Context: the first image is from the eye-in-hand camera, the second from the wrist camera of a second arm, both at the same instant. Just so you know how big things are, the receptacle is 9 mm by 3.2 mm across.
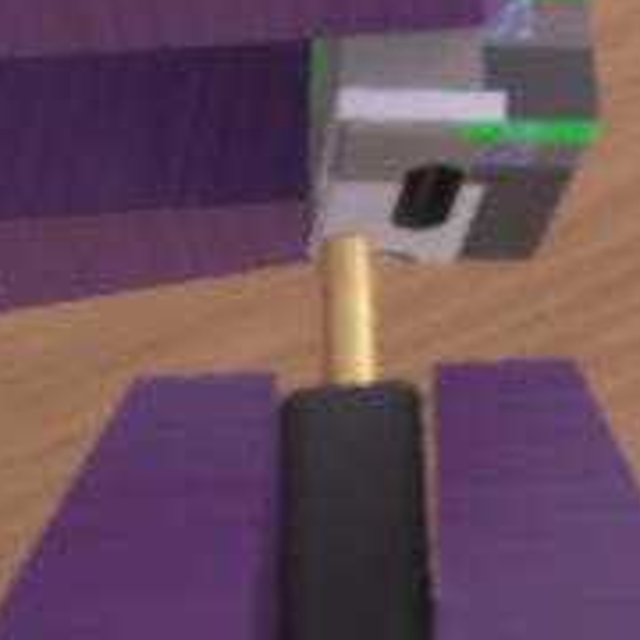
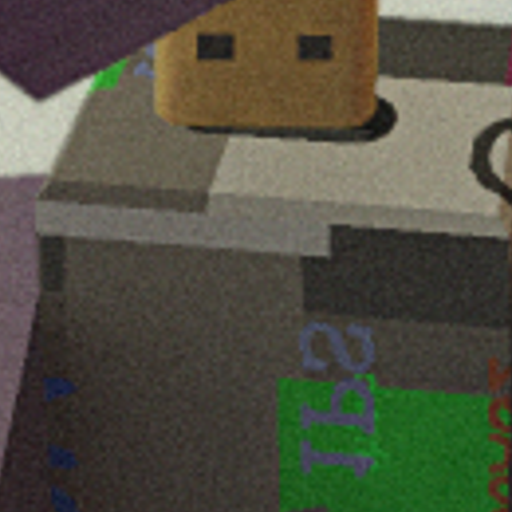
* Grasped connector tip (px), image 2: (265, 111)
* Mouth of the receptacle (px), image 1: (427, 198)
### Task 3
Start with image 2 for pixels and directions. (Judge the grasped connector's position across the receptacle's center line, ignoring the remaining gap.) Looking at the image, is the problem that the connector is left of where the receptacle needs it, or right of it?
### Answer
It's left of it.
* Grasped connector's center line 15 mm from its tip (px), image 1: (360, 614)
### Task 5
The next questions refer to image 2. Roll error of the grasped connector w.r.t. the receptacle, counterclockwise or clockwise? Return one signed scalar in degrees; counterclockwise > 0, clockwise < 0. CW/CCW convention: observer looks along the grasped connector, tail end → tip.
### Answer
8
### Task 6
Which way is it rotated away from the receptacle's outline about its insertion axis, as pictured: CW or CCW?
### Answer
CCW
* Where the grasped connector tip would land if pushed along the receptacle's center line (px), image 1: (348, 198)
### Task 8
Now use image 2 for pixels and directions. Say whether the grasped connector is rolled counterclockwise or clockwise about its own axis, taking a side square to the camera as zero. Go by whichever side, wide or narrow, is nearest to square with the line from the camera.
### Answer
Clockwise
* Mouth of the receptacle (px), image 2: (286, 112)
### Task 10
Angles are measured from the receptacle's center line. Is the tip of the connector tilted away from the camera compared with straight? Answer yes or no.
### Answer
no
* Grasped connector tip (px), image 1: (348, 258)
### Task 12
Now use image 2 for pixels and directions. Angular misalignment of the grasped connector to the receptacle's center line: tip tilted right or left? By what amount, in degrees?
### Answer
Left, 2 degrees
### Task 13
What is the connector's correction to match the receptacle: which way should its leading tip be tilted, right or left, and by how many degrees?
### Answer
Right, 2 degrees
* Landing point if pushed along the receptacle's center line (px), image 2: (267, 181)
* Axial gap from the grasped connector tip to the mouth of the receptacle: 3.0 mm
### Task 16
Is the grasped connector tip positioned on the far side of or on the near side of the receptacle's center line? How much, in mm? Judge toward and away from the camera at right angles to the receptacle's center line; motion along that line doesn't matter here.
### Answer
Near side, 4.0 mm
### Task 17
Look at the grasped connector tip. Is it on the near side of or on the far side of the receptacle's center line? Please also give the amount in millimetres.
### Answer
Near side, 4.0 mm
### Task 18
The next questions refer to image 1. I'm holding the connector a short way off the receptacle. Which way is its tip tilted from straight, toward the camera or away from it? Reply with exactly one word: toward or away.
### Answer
toward
